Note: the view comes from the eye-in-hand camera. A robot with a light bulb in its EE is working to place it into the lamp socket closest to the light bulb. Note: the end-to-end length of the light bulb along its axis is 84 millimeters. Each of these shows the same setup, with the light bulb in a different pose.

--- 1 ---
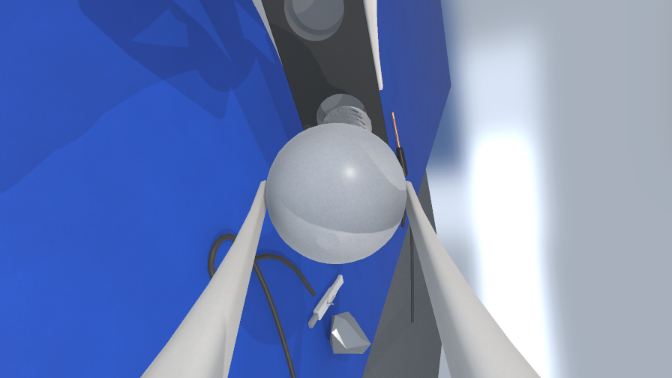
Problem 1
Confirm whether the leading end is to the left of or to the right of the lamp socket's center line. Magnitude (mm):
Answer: right, 3.1 mm
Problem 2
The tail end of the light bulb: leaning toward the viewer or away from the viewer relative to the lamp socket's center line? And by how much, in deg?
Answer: toward, 0.1 deg

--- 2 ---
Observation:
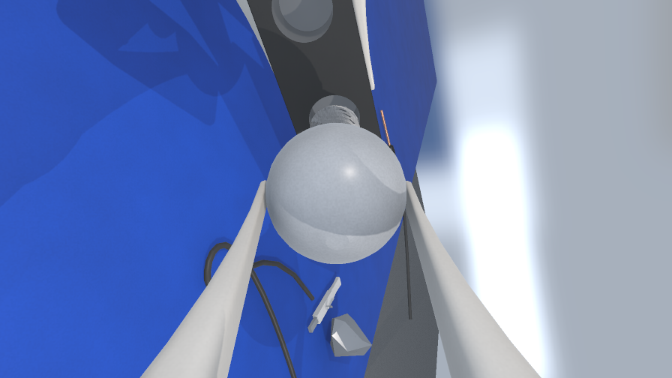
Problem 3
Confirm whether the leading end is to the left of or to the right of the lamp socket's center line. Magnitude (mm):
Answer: 0.0 mm
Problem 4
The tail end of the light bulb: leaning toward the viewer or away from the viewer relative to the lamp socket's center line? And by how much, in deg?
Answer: 0.0 deg

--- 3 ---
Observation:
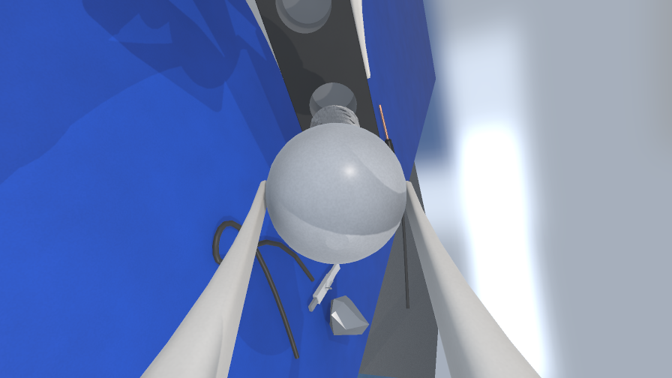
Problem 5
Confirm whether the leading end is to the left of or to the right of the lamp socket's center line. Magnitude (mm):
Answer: right, 0.6 mm
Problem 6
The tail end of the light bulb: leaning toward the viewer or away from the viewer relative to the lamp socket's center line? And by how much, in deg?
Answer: toward, 0.2 deg

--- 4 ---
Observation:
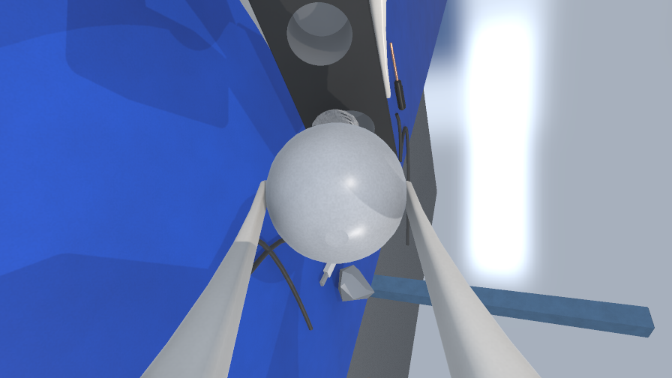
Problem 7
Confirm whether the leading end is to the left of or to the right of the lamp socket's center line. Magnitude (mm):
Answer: left, 7.5 mm
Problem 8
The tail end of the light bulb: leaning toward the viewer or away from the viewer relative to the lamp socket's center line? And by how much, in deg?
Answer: toward, 19.0 deg

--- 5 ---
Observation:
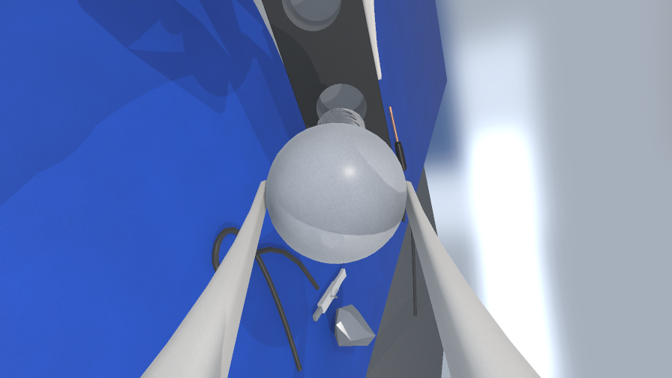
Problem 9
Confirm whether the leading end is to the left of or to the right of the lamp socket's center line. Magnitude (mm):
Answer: left, 0.2 mm
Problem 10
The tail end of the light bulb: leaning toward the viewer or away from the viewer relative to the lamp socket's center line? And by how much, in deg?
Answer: toward, 1.8 deg

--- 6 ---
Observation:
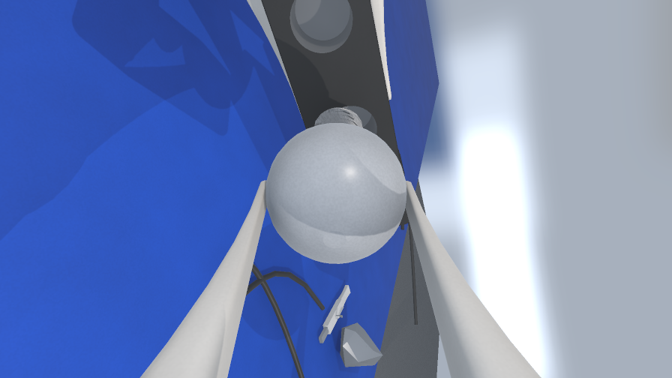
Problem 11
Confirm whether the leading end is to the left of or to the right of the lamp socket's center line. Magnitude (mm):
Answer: left, 6.5 mm
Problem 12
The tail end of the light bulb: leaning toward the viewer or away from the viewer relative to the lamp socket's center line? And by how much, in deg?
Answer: toward, 1.5 deg

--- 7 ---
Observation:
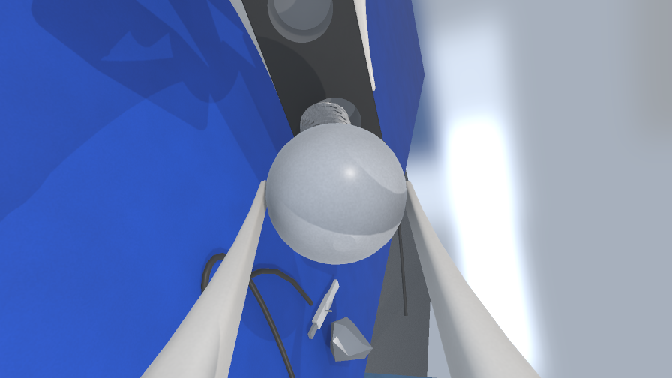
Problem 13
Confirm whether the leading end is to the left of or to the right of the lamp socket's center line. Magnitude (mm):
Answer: left, 5.1 mm
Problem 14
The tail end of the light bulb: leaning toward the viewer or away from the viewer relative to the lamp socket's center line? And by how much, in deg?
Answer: away, 1.4 deg

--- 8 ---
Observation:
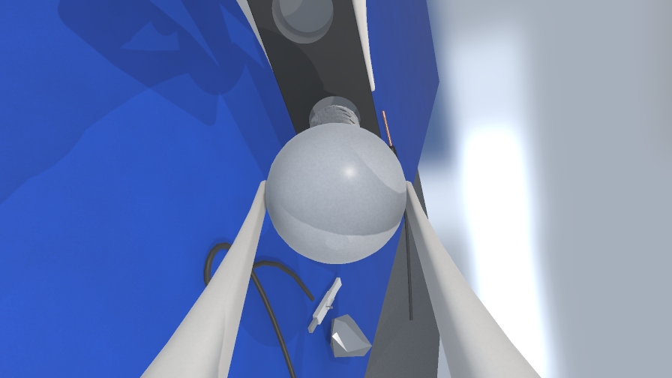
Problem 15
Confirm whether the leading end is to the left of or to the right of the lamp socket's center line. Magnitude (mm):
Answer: 0.0 mm
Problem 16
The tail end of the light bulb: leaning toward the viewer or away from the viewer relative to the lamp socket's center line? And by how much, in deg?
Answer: 0.0 deg
